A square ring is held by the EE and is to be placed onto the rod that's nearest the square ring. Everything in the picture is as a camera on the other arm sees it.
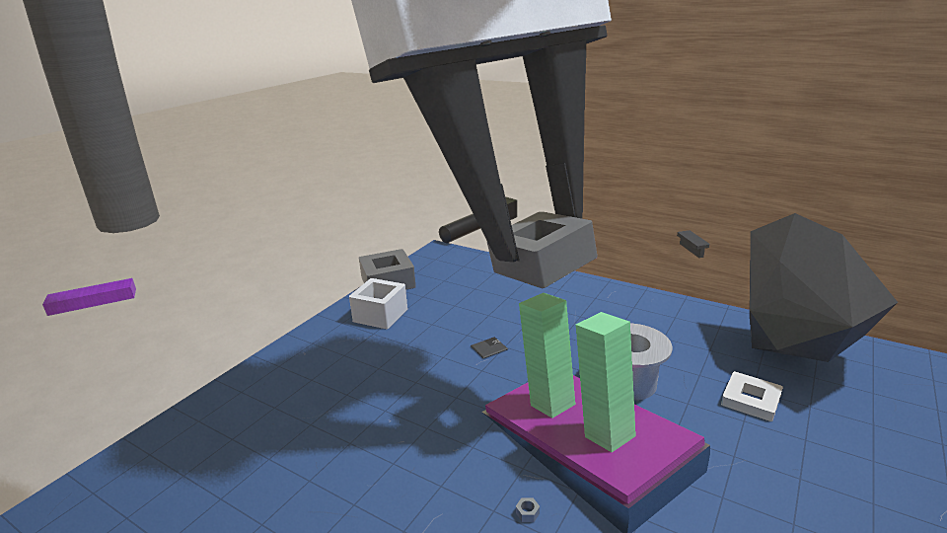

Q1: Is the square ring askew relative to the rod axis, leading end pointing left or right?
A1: right
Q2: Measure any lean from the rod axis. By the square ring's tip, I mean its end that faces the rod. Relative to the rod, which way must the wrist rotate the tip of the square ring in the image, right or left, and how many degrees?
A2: Left, 4.8 degrees
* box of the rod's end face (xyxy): [518, 292, 566, 311]
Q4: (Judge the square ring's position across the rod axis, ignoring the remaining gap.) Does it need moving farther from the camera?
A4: Yes.
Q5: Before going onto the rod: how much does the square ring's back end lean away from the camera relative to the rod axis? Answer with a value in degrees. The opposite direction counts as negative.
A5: -4.7
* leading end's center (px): x=544, y=264
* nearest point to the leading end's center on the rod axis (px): x=538, y=263
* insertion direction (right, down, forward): [0.13, 0.94, 0.33]
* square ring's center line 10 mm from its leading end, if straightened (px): x=542, y=246
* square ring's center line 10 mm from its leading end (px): x=541, y=246
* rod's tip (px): x=542, y=301
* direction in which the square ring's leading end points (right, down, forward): [0.22, 0.89, 0.39]
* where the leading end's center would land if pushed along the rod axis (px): x=548, y=303
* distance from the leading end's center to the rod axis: 4 mm
